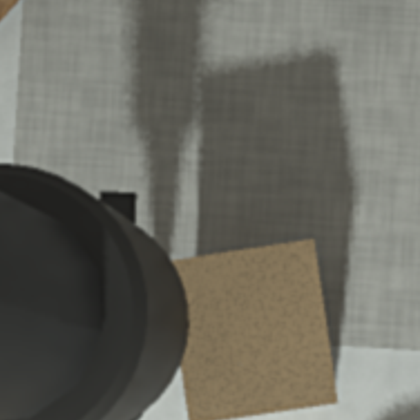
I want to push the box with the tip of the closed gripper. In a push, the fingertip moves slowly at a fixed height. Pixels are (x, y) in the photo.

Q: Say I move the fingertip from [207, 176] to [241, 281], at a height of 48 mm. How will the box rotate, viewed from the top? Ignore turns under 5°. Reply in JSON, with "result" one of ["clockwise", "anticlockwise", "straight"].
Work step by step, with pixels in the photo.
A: In the photo, it goes mostly down.
The center of mass is at [258, 334].
The push's line passes through the center of mass.
Pushing down, through the center of mass, slides it with almost no turn.
Answer: {"result": "straight"}
